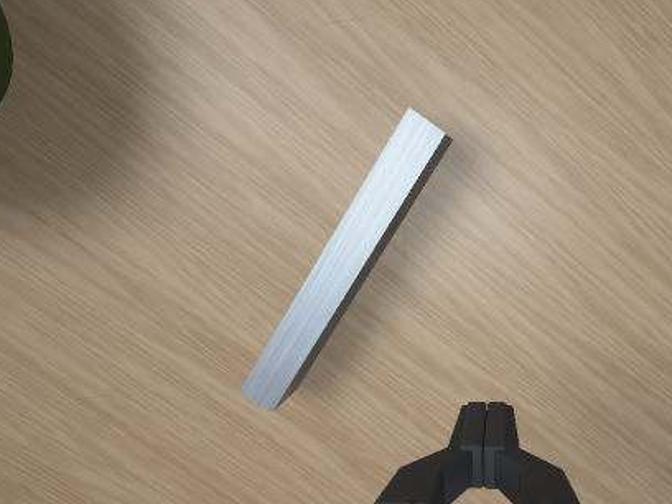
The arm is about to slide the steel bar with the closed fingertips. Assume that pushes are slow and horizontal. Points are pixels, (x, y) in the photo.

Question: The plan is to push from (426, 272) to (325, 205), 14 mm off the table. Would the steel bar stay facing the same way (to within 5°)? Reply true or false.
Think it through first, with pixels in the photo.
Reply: In the photo, it goes mostly left.
The center of mass is at (345, 267).
The push's line passes above the center of mass.
Pushing left, above the center of mass, turns it counterclockwise.
Answer: false
